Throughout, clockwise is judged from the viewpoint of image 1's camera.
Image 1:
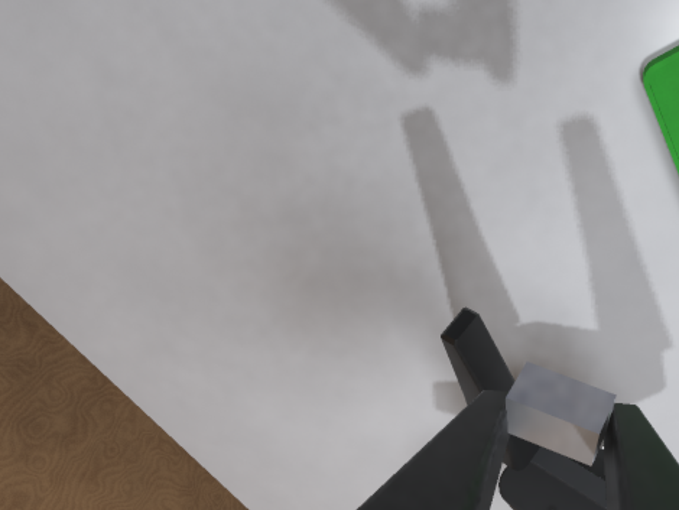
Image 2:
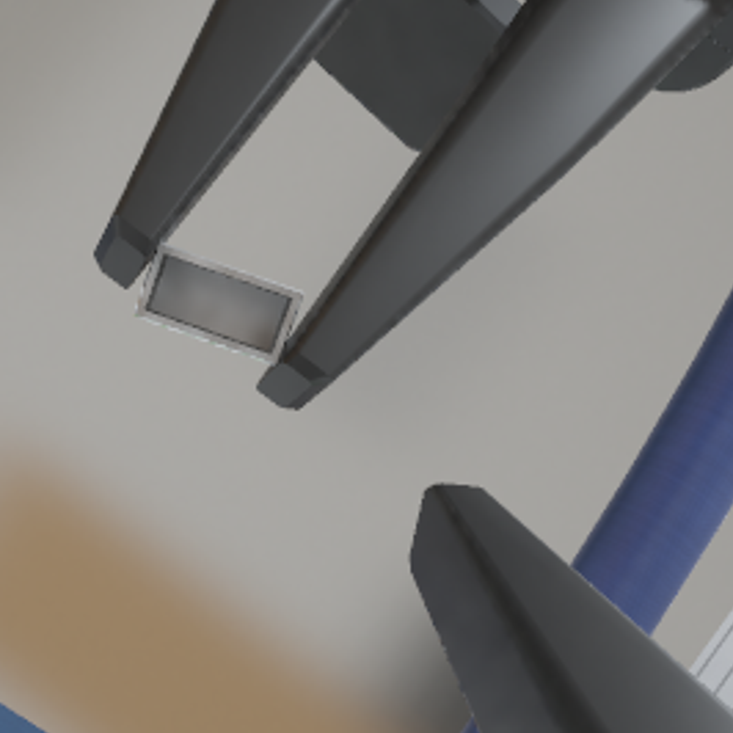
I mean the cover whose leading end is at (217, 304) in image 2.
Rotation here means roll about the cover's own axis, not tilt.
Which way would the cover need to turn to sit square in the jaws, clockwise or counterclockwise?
Counterclockwise

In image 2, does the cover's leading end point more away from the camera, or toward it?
Toward

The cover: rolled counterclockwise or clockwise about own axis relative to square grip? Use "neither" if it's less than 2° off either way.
Clockwise
